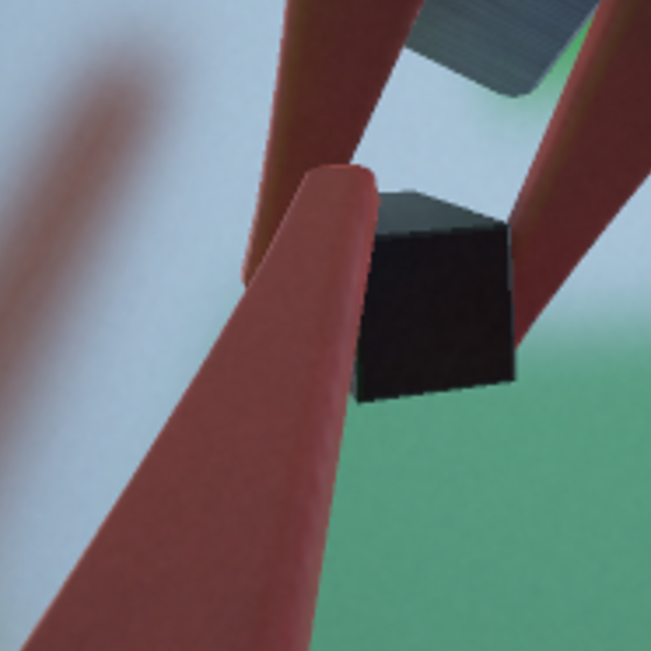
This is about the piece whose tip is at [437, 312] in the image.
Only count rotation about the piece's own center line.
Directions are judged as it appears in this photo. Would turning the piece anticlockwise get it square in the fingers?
No
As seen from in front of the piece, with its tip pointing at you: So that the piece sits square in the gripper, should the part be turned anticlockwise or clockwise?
Clockwise
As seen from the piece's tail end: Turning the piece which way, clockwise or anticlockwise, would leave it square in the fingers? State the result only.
Anticlockwise
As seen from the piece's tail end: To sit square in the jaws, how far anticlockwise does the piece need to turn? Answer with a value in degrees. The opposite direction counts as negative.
+27
